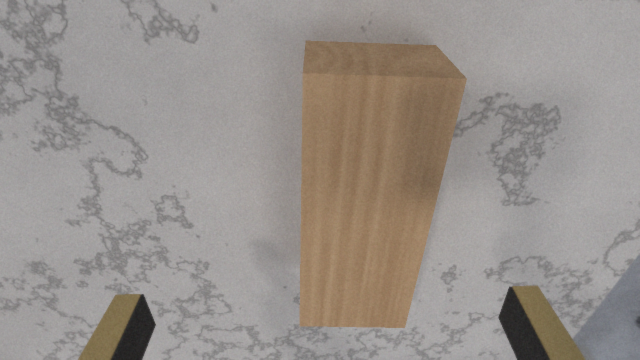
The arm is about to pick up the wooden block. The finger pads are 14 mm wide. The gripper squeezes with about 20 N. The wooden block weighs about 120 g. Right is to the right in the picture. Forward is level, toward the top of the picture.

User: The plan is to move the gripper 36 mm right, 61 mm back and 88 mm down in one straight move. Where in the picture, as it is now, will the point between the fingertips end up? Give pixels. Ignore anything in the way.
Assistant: [386, 248]

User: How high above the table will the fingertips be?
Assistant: -14 mm

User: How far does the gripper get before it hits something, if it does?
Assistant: About 95 mm

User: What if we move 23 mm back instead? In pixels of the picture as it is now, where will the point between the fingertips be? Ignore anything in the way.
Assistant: [325, 353]

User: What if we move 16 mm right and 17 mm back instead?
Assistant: [375, 341]

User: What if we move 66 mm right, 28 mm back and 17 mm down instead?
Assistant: [506, 318]

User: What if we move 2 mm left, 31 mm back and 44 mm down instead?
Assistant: [319, 268]
